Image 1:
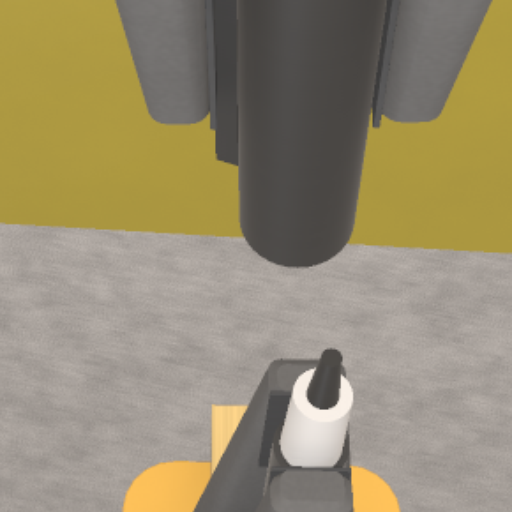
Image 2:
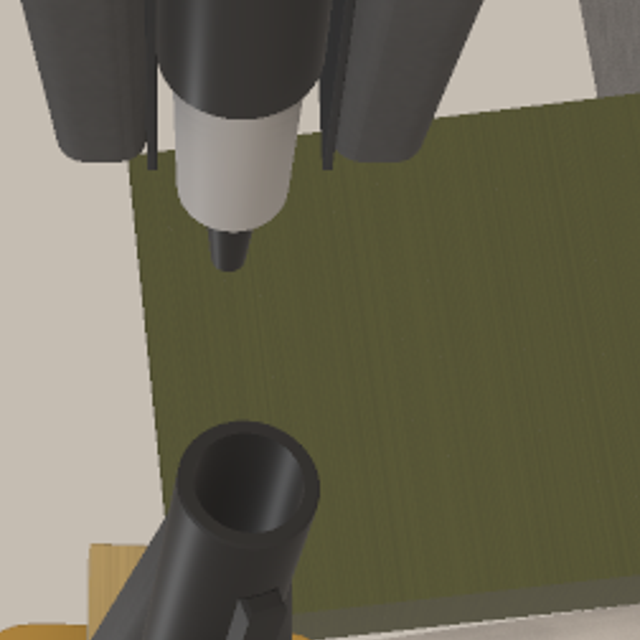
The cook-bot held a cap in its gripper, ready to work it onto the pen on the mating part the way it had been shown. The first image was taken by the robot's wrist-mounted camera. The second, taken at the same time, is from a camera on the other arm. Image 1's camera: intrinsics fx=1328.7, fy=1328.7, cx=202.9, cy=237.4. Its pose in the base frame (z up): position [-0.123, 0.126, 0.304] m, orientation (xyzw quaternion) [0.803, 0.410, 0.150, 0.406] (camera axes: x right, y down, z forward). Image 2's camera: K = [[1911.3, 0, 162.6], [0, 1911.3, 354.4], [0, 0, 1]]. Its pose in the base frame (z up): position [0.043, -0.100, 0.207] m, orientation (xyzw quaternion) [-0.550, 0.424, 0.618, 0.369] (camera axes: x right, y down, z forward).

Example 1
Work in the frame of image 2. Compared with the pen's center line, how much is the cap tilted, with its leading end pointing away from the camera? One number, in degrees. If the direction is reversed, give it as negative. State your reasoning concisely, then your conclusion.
Leading end at x=249, y=482
30 mm back along its center line: x=211, y=615
If it were straight, that would be at x=237, y=599
The difference has a component of 18.9 px towards the camera
At about 9.14 px/mm, that's 18.9 / 9.14 = 2.1 mm
Its back end leans asin(2.1 / 30) = 4° that way, so its leading end points away from the camera
Answer: 4

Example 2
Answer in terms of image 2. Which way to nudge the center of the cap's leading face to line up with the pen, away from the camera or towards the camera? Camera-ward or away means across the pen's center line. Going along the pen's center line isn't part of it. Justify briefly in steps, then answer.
Image 2: leading end at x=249, y=482, pen at x=228, y=256
Image 1: leading end at x=296, y=217, pen at x=331, y=357
Let g be the gap along the axis, d the offset away from image 2's camera, and s the offset to the right in image 2
s ≈ 3.2 mm
In image 2 it looks 20.1 mm out along the axis: 0.51 g - 0.86 d + 0.02 s = 20.1
In image 1 it looks 14.4 mm out along the axis: 0.49 g + 0.29 d + 0.82 s = 14.4
Solving: g = 28.0 mm, d = -6.7 mm
Answer: Away

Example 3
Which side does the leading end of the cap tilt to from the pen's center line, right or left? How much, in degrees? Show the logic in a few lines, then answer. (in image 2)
Leading end at x=249, y=482
30 mm back along its center line: x=211, y=615
If it were straight, that would be at x=237, y=599
The difference has a component of 24.7 px left
At about 9.67 px/mm, that's 24.7 / 9.67 = 2.6 mm
Its back end leans asin(2.6 / 30) = 5° that way, so its leading end points right
Answer: Right, 5 degrees
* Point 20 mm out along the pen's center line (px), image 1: x=351, y=275
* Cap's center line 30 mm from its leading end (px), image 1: x=307, y=60
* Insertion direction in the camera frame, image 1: [-0.03, 0.56, 0.83]
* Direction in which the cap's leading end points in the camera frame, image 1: [0.03, 0.48, 0.88]
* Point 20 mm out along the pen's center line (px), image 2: x=221, y=373
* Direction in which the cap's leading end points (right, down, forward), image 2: [0.09, -0.52, -0.85]
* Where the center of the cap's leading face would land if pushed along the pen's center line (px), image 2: x=263, y=335
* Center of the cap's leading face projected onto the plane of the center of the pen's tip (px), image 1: x=277, y=338

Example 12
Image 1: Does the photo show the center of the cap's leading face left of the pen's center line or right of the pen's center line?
Left

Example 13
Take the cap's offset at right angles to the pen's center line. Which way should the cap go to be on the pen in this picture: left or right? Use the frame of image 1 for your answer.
right
